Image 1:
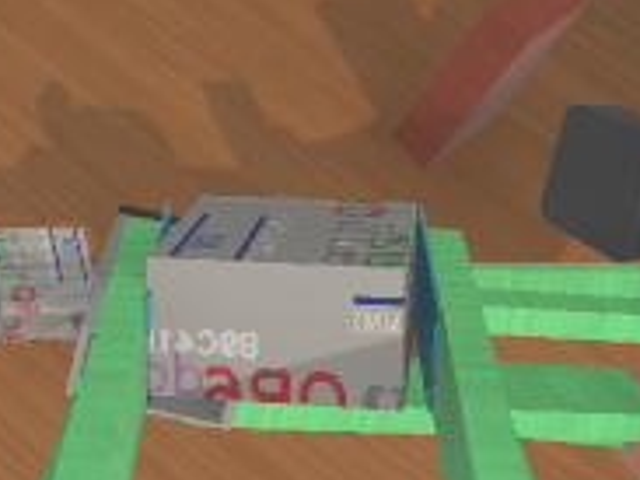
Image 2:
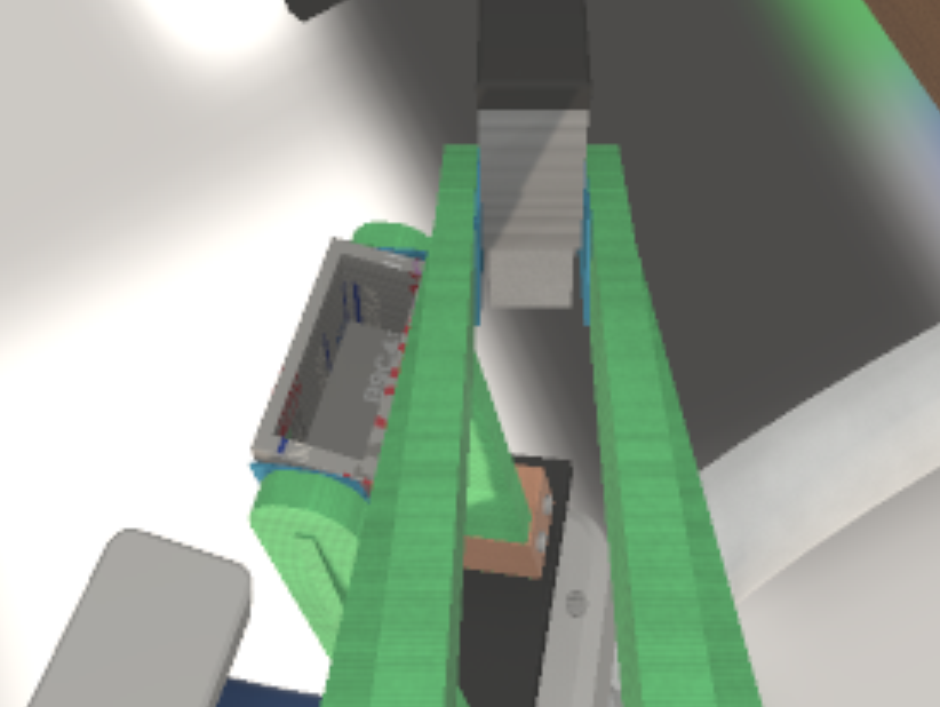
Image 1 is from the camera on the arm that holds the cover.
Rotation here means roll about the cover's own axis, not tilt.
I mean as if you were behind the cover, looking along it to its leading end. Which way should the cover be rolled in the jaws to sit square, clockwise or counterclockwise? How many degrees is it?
Clockwise, 2°
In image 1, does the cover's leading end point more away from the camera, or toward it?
Away
